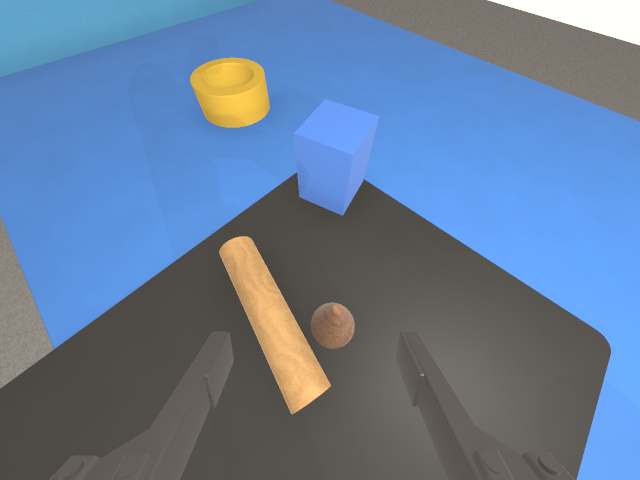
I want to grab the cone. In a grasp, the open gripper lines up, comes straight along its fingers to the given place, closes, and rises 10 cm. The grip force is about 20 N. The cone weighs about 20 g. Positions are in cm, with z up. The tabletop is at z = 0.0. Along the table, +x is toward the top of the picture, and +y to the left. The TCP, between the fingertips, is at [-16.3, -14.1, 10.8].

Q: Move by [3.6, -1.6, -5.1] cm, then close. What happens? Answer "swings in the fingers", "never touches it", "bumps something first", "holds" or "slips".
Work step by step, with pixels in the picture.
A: Open fingertips: [283, 301] and [390, 301]
Their height above the table: 5.8 cm
Way in: clear.
The fingers overlap it by 1.0 cm from their tips.
Width at the pads: 1.2 cm
Once gripped, the pads press on it about 15° from head-on.
Weight: about 20 g
Center of mass: [334, 320]
The pads can hold that.
Answer: holds
